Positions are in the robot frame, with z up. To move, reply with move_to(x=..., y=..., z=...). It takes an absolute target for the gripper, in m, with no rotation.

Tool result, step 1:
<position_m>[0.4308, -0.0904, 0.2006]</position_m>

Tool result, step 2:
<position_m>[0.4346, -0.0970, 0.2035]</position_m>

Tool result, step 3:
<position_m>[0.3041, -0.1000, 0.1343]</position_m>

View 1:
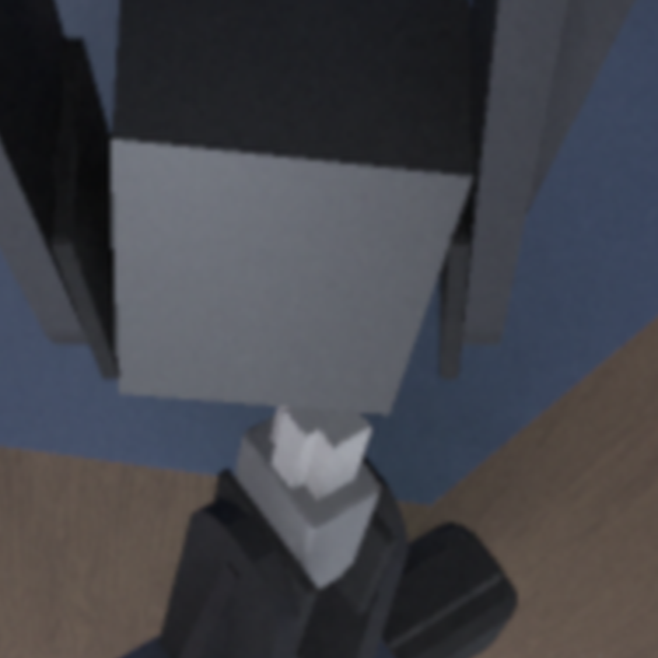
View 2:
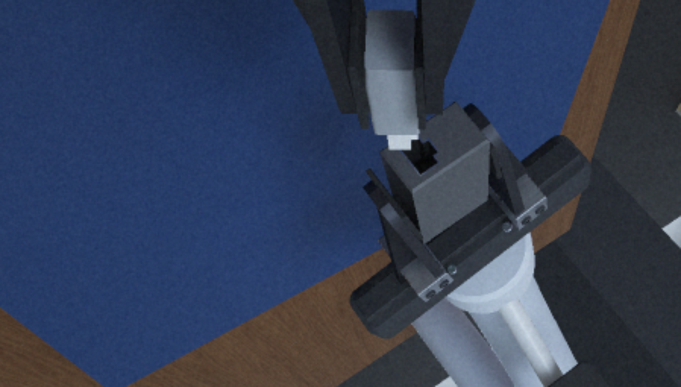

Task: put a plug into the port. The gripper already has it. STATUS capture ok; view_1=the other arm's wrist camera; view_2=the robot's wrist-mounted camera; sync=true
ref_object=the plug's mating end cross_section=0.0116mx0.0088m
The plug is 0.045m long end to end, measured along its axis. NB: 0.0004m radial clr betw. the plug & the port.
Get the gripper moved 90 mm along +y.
move_to(x=0.3041, y=-0.0100, z=0.1343)
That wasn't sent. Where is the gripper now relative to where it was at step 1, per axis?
[-0.1267, -0.0096, -0.0663]
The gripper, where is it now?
[0.3041, -0.1000, 0.1343]
